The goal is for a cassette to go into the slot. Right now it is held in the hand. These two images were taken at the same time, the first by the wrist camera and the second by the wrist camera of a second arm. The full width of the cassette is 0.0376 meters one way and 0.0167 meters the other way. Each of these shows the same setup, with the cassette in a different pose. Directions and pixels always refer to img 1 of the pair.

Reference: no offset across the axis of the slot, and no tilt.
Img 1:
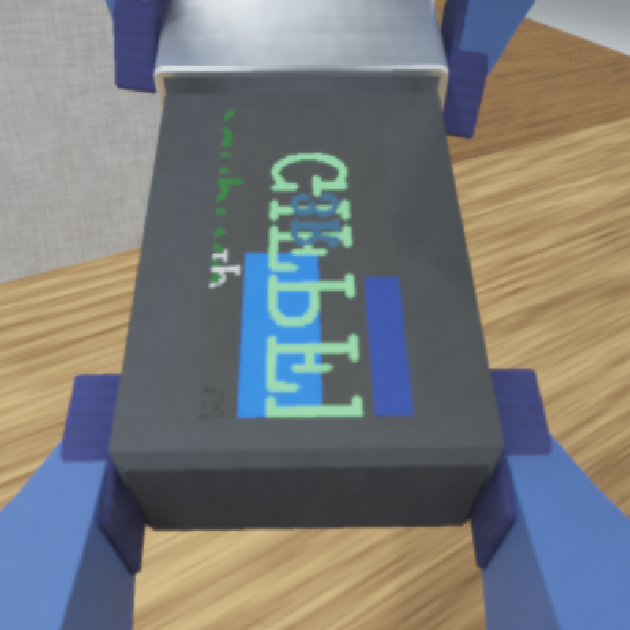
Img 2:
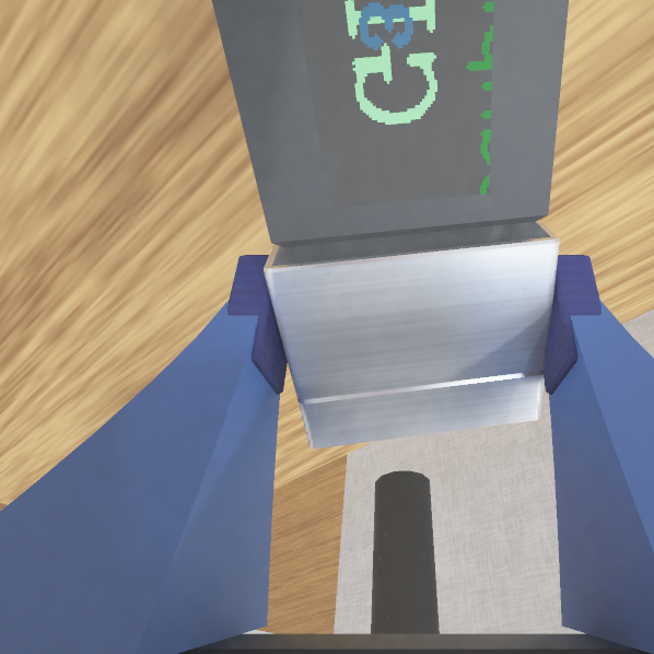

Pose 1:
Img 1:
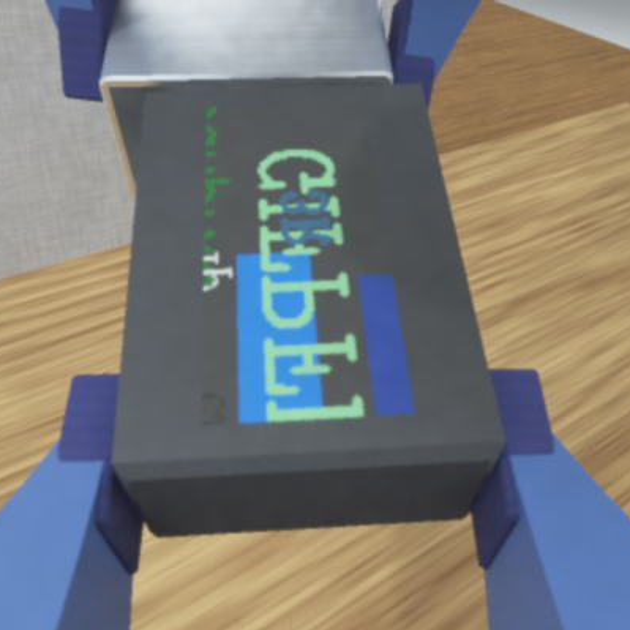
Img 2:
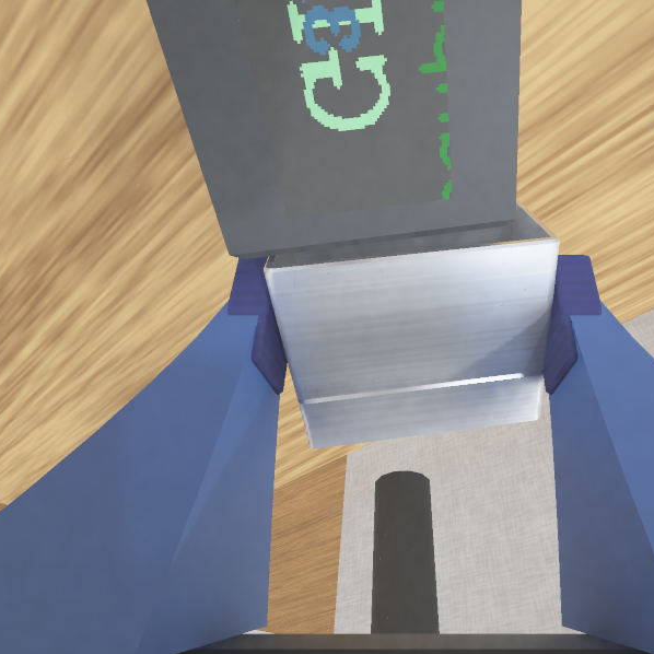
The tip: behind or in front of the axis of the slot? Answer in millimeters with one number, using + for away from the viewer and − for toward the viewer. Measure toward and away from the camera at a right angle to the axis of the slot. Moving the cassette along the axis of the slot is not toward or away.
-2
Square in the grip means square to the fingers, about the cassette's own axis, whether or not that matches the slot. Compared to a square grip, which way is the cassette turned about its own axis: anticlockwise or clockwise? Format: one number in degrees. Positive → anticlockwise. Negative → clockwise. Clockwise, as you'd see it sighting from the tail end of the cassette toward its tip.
0
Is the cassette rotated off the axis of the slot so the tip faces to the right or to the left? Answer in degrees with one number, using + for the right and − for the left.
-1
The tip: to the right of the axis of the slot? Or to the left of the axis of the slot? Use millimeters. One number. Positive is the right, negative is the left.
5
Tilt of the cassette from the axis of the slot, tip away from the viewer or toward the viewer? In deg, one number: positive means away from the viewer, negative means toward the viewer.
-1
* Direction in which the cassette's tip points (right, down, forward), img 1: [-0.07, -0.88, 0.47]

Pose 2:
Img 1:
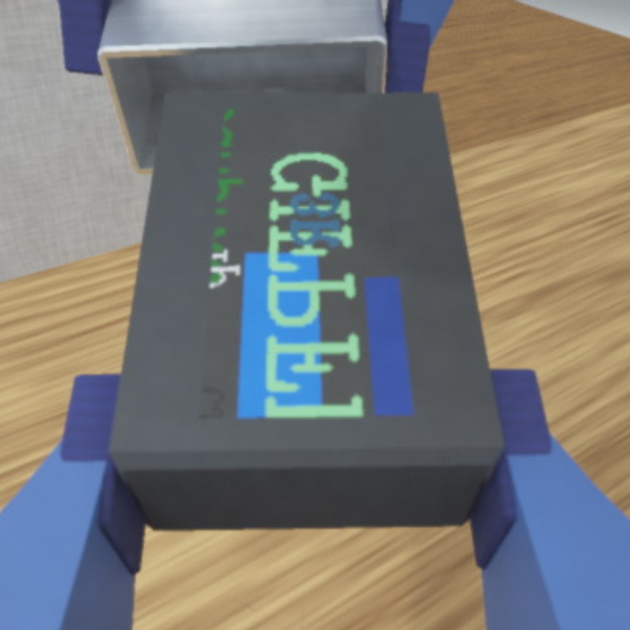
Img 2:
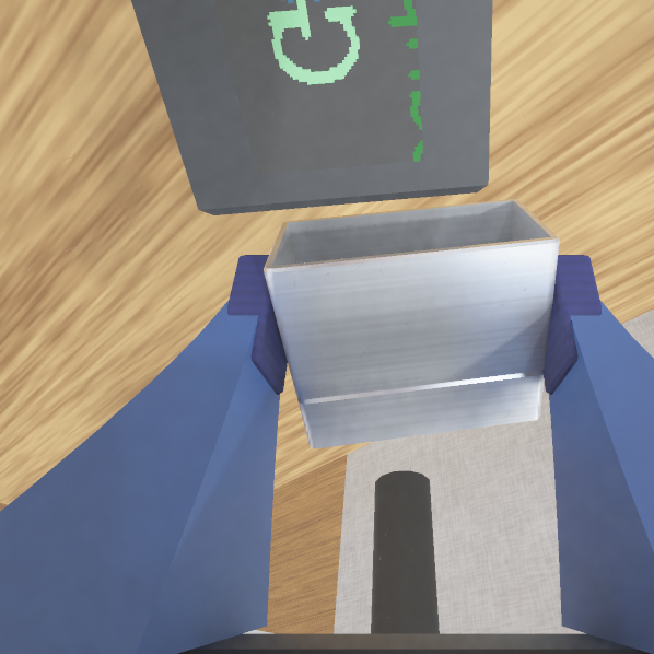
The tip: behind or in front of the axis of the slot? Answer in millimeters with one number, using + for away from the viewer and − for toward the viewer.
0
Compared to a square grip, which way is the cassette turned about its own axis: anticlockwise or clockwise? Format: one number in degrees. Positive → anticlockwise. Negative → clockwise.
0
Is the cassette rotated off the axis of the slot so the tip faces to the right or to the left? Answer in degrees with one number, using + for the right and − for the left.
0
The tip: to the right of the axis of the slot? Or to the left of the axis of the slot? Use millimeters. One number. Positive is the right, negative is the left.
8
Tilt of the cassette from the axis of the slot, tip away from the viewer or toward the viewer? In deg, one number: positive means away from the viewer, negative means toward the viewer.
0
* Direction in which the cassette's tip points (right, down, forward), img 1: [-0.02, -0.87, 0.49]

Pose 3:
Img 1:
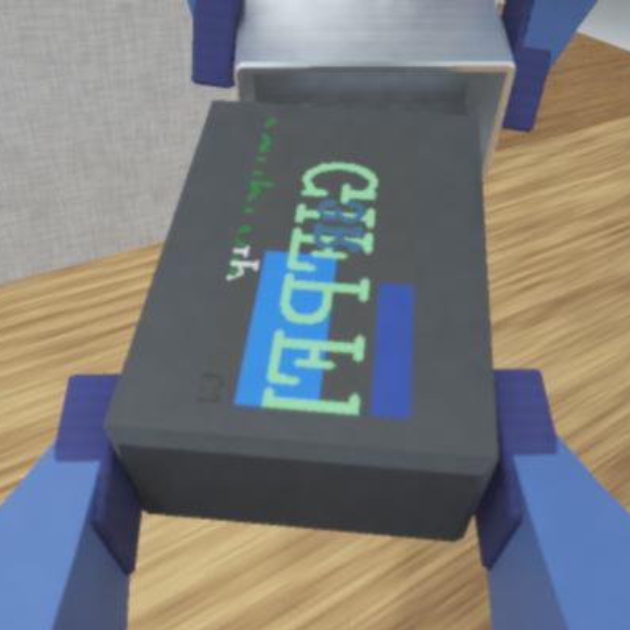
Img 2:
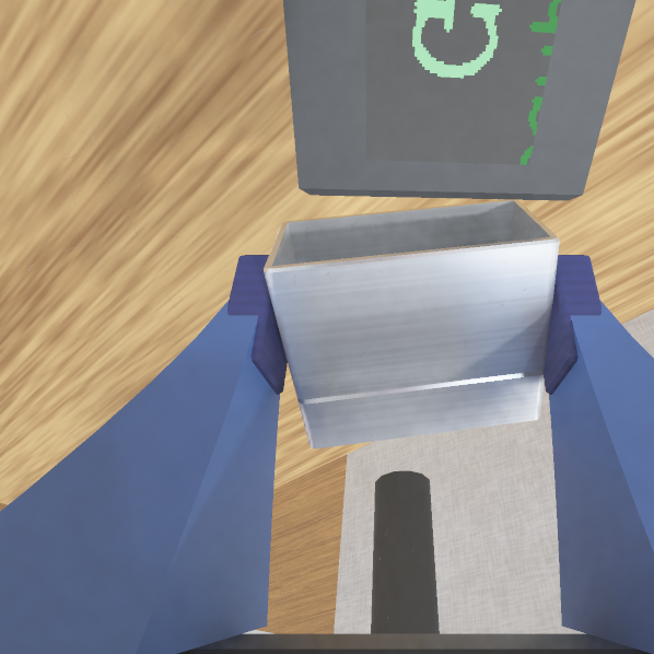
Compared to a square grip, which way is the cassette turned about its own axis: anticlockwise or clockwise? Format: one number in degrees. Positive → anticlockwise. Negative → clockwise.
0
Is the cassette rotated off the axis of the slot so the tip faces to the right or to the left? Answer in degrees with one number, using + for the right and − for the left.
6
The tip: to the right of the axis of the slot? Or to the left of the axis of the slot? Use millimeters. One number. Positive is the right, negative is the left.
-5
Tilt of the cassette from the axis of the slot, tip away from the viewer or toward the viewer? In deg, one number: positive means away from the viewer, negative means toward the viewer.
4
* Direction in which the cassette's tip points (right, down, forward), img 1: [0.10, -0.84, 0.53]

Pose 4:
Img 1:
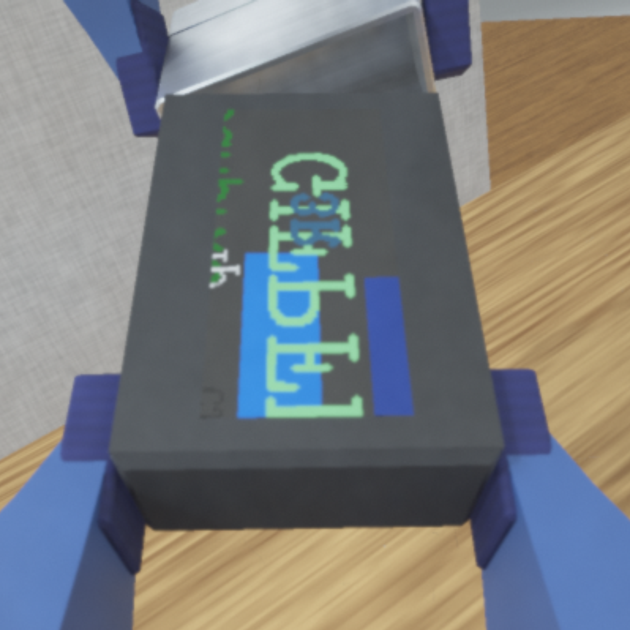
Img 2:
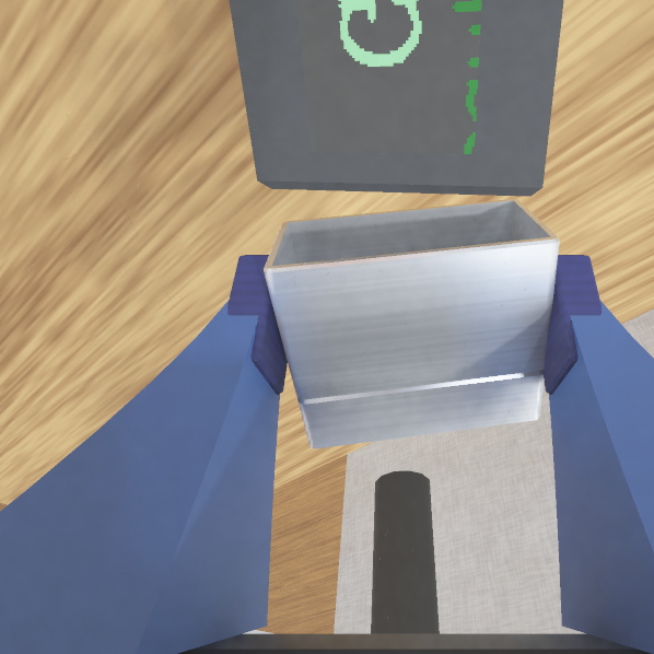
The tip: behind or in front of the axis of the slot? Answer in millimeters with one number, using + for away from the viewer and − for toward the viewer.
0
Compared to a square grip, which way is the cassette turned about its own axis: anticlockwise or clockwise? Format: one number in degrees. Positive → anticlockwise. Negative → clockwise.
0
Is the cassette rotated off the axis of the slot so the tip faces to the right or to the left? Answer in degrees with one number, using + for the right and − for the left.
2
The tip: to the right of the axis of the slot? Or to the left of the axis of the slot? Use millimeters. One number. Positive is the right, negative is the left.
0
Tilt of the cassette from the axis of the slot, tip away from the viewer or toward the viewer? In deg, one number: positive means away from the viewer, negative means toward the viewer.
-6
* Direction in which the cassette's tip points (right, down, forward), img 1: [-0.02, -0.87, 0.49]
